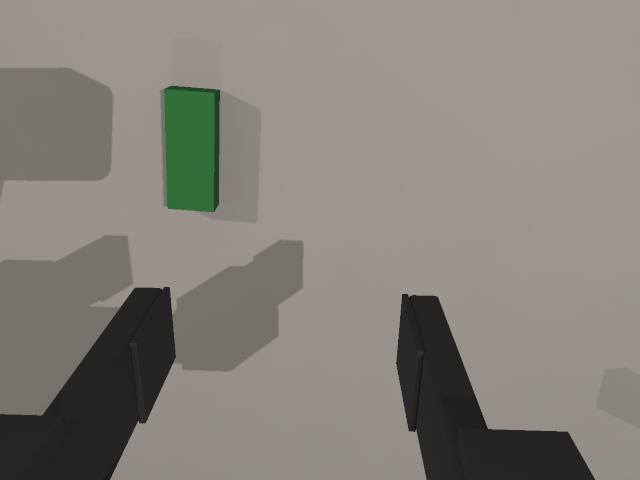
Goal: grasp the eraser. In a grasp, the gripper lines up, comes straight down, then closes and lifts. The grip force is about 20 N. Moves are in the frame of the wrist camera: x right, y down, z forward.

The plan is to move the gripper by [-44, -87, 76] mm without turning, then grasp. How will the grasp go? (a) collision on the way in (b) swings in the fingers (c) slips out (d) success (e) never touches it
d

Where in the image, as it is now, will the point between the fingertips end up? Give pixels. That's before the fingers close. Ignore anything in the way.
[190, 83]

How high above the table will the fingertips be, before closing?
6 mm
